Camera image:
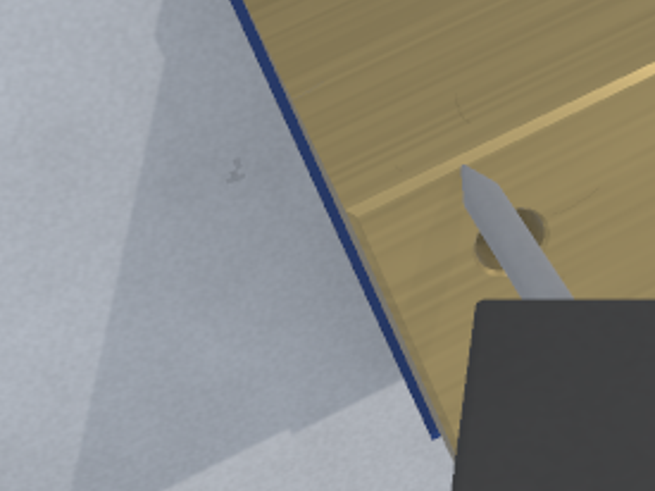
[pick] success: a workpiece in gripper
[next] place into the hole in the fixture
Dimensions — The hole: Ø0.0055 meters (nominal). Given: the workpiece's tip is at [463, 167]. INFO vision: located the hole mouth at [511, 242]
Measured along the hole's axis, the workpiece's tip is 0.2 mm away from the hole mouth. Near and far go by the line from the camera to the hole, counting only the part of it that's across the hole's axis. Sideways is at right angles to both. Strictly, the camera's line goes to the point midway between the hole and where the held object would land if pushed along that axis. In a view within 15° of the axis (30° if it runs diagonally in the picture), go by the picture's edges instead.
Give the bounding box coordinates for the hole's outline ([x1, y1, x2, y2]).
[476, 211, 545, 273]
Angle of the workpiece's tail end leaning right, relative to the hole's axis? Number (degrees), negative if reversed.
1
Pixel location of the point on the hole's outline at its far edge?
[525, 266]
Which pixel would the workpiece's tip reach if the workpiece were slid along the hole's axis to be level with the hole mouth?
[462, 165]
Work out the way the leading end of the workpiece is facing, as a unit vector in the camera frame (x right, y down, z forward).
[-0.41, -0.41, 0.82]
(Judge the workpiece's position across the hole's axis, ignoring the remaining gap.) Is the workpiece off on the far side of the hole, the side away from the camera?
No
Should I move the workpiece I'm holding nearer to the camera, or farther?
I should move it farther.
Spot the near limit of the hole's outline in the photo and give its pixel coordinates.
[497, 218]
